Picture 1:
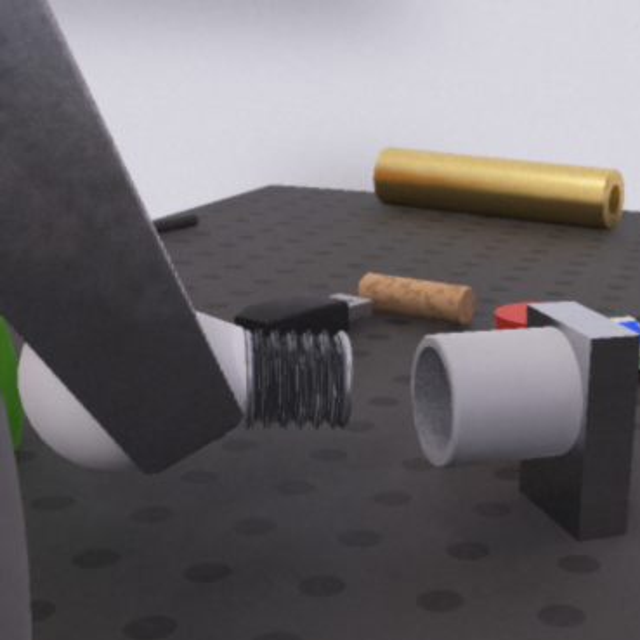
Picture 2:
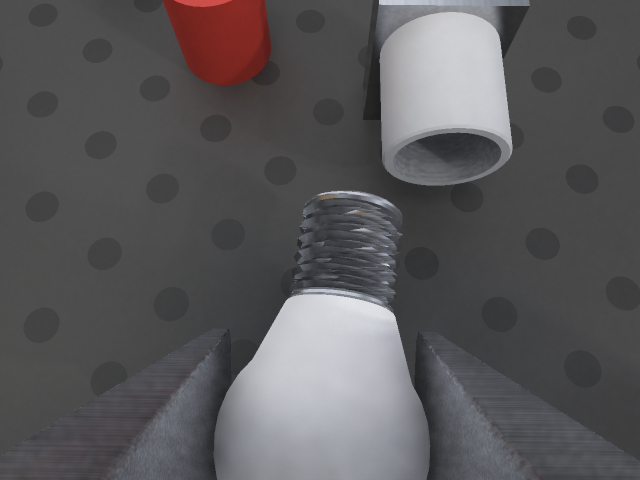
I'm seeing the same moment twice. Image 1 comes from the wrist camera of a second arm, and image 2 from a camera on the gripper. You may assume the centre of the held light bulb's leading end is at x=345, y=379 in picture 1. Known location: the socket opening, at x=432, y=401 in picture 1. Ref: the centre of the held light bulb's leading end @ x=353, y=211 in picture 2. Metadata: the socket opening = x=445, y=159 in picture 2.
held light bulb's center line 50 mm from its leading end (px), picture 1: x=24, y=378
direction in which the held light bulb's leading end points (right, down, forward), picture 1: [0.95, -0.01, 0.31]
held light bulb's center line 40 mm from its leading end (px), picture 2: x=317, y=472
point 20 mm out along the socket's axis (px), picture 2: x=453, y=272
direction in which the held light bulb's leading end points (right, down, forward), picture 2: [0.15, -0.92, 0.36]
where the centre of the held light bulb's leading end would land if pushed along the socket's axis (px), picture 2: x=353, y=158
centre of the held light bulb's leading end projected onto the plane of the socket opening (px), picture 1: x=401, y=375
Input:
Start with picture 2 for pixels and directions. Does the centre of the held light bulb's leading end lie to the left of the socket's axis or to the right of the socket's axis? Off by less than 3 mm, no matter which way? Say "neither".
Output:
left
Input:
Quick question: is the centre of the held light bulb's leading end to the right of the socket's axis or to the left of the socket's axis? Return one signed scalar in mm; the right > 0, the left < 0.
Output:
-15.7
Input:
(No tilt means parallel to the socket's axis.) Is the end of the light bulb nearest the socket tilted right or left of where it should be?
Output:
right
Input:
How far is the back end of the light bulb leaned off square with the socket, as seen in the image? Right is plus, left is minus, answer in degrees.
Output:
-7°
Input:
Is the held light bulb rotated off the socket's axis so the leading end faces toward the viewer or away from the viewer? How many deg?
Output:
away, 4°
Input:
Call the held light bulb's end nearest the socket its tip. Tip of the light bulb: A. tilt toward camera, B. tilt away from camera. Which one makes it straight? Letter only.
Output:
A
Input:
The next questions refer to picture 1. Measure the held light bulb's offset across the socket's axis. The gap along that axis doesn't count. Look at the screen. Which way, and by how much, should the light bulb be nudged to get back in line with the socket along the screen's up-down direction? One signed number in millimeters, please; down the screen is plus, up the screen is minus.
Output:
+4.8 mm
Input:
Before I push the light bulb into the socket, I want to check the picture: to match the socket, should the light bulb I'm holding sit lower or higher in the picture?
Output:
lower
